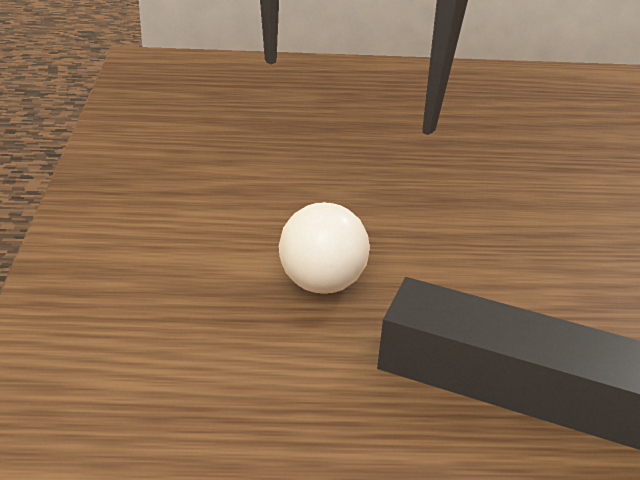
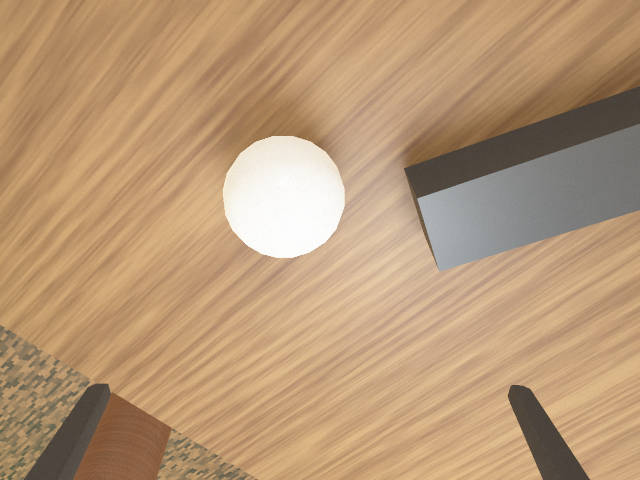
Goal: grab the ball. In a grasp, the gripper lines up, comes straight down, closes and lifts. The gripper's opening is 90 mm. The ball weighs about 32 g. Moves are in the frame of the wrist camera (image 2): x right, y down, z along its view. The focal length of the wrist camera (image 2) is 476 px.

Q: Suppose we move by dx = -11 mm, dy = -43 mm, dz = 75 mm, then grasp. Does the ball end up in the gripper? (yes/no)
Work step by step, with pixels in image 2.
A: Open fingertips: [167, 213] and [402, 216]
Their height above the table: 28 mm
Way in: clear.
The fingers overlap it by 18 mm from their tips.
Width at the pads: 44 mm
Once gripped, the pads press on it about 15° from head-on.
Weight: about 32 g
Center of mass: [284, 197], 5 mm horizontally from the middle of where it's gripped
The pads can hold that.
Answer: yes

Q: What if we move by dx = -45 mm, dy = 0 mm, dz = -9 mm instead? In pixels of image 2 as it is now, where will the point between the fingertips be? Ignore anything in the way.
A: [92, 403]

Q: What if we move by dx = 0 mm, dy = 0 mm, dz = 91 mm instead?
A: [315, 321]

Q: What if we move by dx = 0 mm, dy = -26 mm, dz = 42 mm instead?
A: [313, 265]

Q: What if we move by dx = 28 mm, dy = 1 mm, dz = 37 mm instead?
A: [405, 356]

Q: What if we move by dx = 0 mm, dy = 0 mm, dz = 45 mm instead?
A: [313, 345]

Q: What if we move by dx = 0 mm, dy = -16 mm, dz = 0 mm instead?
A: [310, 319]

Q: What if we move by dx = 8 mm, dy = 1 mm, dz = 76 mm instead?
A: [334, 330]
